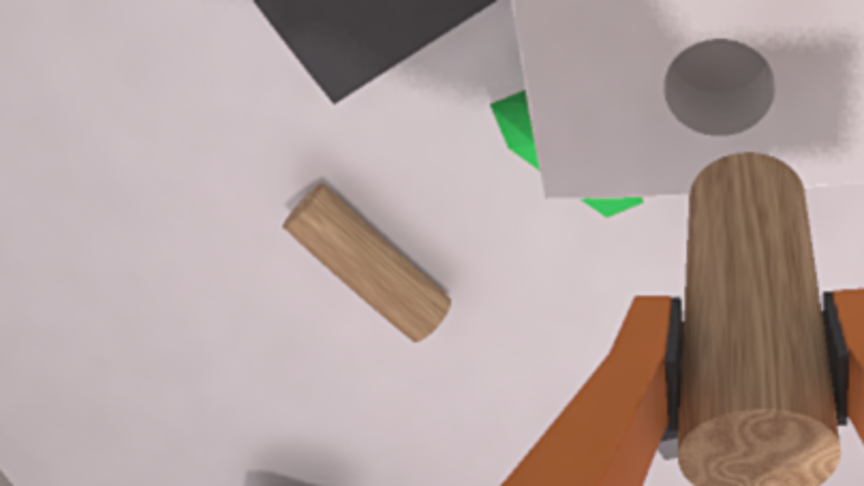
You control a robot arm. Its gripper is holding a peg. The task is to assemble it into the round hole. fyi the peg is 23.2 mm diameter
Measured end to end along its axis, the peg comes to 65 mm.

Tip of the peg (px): (747, 200)
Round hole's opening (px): (719, 88)
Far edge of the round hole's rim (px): (721, 136)
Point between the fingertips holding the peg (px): (752, 327)
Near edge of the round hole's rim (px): (717, 38)
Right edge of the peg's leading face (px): (805, 197)
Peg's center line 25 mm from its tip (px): (751, 281)
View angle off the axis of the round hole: 28°
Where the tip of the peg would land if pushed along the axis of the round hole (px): (744, 139)
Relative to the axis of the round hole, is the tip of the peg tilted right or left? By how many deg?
0°
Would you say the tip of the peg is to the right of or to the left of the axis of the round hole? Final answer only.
Right
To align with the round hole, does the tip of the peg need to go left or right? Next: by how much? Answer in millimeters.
4.9 mm left
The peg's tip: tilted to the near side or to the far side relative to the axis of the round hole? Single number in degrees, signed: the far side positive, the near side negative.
-1
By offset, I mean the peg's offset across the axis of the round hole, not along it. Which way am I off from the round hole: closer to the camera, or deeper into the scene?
Deeper into the scene.
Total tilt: 1°
